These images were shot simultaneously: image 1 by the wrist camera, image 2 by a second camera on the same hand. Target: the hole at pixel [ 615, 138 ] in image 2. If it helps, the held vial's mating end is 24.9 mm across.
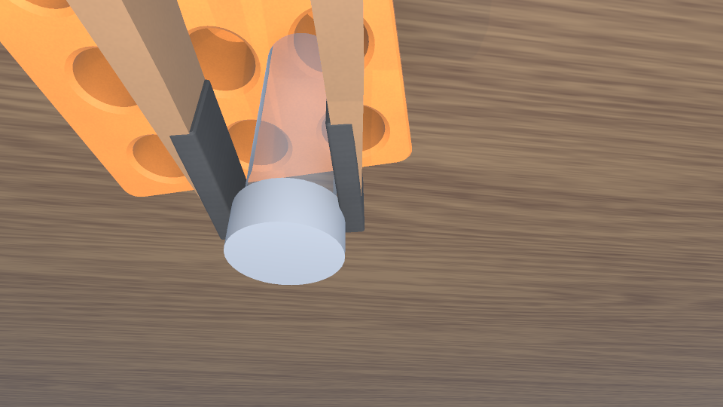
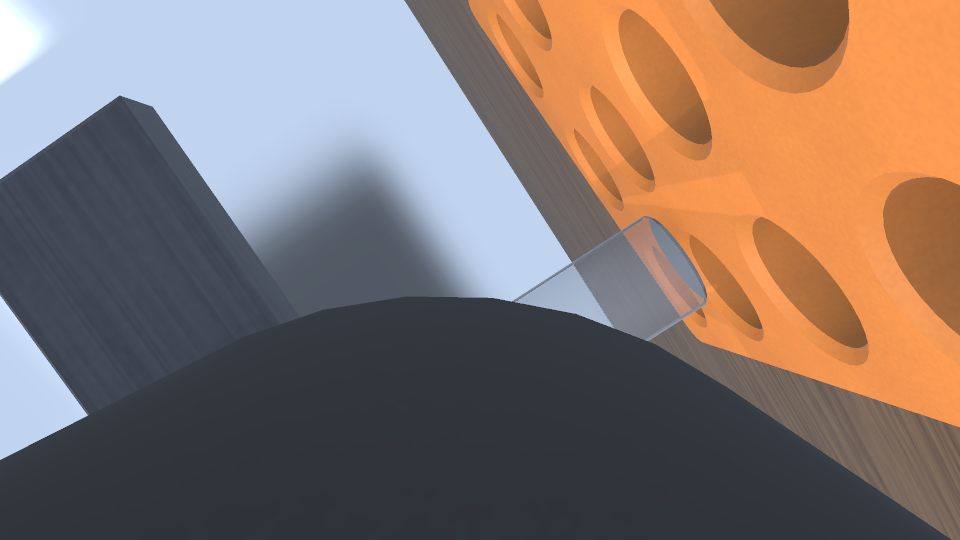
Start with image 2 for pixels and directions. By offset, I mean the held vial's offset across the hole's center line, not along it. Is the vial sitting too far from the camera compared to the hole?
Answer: Yes
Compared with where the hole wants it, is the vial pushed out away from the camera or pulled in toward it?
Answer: Pushed out
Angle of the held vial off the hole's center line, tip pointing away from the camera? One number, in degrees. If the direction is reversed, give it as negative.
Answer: -1.8
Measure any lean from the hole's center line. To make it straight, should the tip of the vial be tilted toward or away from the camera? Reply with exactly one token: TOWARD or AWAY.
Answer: AWAY
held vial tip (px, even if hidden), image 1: (304, 62)
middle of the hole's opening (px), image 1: (217, 64)
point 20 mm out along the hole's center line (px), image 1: (207, 100)
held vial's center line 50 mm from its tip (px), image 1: (293, 171)
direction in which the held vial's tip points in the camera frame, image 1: [-0.01, -0.79, 0.62]
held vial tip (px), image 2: (677, 257)
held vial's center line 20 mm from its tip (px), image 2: (604, 304)
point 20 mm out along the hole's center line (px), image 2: (543, 186)
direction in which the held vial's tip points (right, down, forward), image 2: [0.84, -0.55, -0.06]
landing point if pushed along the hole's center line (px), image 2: (689, 249)
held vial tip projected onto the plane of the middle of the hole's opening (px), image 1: (304, 57)
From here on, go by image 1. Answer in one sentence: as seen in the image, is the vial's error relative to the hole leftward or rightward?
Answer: Its error is rightward.
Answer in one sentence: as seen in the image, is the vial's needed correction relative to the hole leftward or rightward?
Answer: Its needed correction is leftward.
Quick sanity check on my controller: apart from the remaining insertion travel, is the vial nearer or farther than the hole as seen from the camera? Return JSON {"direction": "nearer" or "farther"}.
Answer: {"direction": "nearer"}
